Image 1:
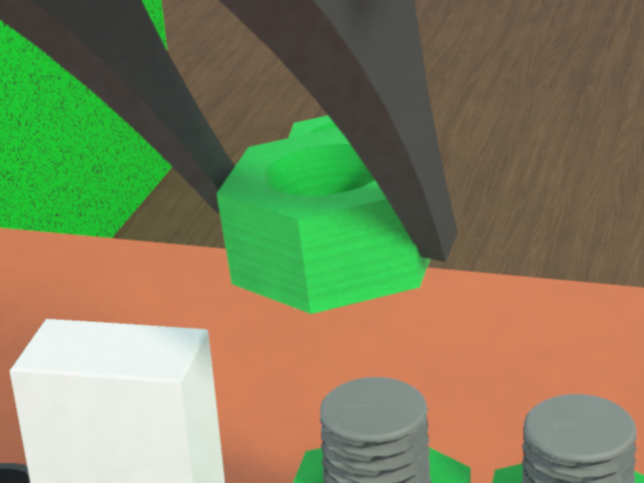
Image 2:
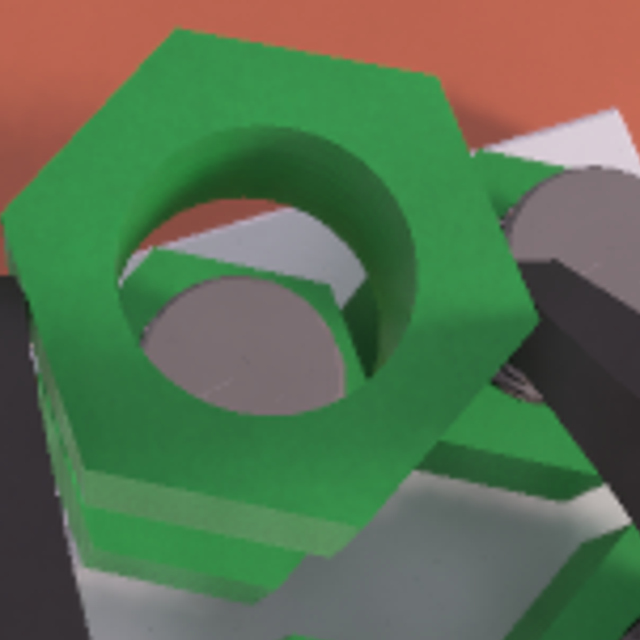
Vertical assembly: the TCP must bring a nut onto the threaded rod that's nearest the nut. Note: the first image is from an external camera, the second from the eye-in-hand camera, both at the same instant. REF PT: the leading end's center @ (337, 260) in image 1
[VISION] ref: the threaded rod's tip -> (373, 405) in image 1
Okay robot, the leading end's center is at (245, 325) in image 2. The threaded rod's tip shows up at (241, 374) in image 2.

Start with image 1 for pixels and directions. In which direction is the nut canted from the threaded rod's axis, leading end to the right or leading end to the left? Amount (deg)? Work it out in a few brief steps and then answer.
Leading end at (337, 260)
20 mm back along its center line: (325, 170)
If it were straight, that would be at (331, 171)
The difference has a component of 5.8 px to the left
At about 5.07 px/mm, that's 5.8 / 5.07 = 1.1 mm
Its back end leans asin(1.1 / 20) = 3° that way, so its leading end points to the right
Answer: Right, 3 deg

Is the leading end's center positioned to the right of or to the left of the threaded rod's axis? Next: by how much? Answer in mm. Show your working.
Leading end at (337, 260), threaded rod at (373, 405)
Gap along the axis ≈ 36.2 mm
Pushed straight on, it lands at (345, 407)
Its miss has a component of 27.6 px to the left
Scale that way ≈ 4.66 px/mm
Offset = 27.6 / 4.66 = 5.9 mm
Answer: Left, 5.9 mm

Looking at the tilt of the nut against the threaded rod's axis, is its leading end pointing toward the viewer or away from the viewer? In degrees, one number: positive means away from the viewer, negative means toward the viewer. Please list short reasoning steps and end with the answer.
If it were straight, the nut would be seen about 61° from end-on
It's seen about 63° from end-on
Its back end leans 63 - 61 = 2° away from the viewer, so its leading end points toward the viewer
Answer: -2
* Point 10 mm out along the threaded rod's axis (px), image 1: (371, 366)
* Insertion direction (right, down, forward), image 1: [0.06, 0.88, 0.47]
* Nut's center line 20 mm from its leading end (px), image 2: (265, 268)
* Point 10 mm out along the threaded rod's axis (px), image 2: (254, 354)
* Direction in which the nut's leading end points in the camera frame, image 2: [0.05, 0.29, 0.95]
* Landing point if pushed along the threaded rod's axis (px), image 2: (197, 403)
